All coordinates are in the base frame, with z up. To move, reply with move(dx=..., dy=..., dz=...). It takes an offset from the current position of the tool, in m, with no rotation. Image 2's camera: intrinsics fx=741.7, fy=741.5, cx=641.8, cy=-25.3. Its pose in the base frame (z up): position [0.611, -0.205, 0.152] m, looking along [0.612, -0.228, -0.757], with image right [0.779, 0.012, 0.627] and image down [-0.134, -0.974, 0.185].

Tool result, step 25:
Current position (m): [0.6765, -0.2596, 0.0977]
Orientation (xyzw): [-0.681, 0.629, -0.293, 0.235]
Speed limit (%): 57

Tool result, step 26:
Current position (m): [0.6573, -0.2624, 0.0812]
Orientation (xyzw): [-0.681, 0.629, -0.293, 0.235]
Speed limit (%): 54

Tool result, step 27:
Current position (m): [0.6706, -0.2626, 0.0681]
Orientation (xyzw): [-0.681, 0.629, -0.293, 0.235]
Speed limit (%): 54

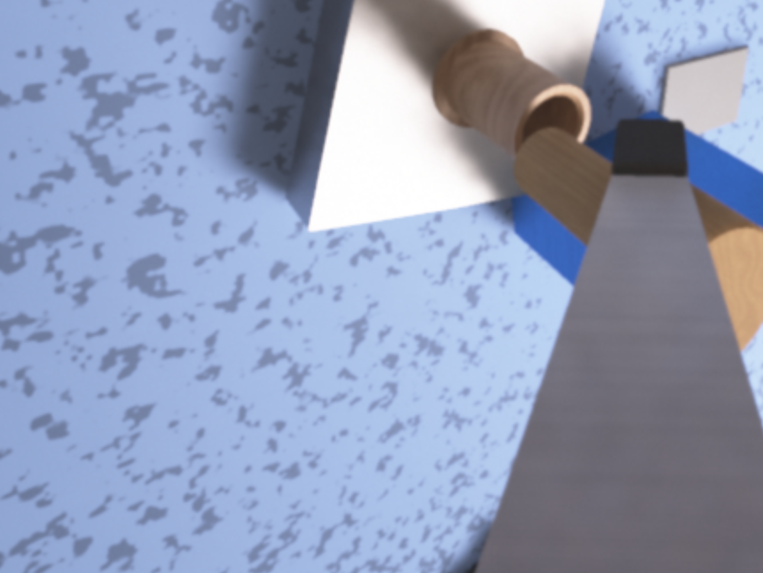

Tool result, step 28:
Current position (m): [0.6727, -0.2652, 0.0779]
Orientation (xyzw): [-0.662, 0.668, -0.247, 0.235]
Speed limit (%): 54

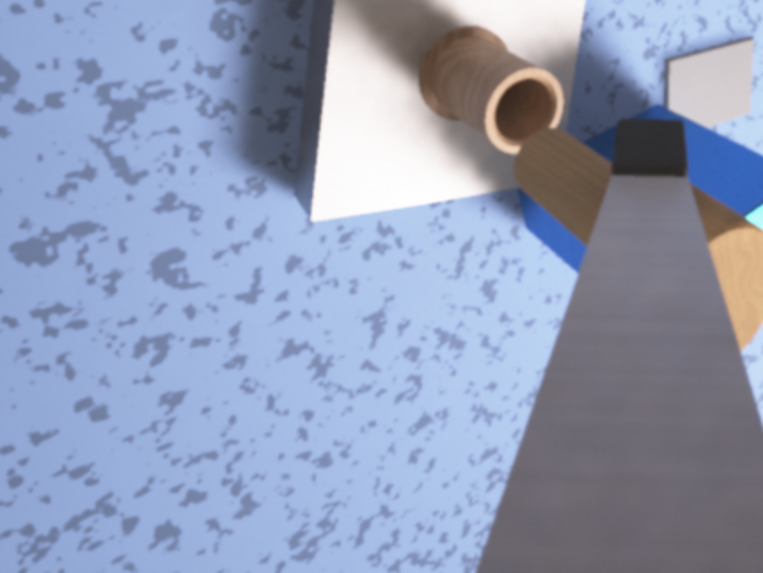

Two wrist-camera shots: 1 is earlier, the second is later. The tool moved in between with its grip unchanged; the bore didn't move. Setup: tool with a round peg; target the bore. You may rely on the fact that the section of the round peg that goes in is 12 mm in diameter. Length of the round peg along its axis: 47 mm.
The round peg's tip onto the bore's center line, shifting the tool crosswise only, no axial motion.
move(dx=0.0038, dy=0.0036, dz=0.0000)
